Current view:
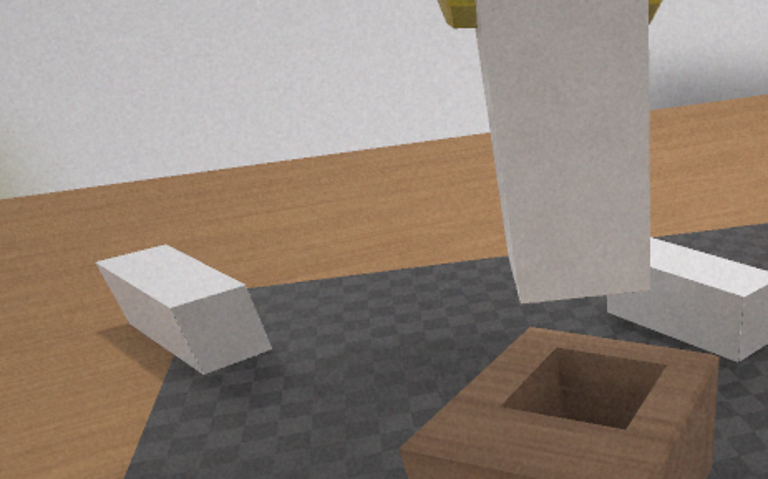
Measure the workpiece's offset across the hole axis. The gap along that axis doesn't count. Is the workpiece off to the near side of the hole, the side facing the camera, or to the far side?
near
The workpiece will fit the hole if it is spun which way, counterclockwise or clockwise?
clockwise
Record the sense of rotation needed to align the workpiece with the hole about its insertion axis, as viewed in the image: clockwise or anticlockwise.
clockwise
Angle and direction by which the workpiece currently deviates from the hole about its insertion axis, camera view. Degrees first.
33° counterclockwise
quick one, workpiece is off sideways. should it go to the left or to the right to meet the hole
to the right
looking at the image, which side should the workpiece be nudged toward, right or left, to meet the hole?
right
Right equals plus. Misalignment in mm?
-0.6 mm
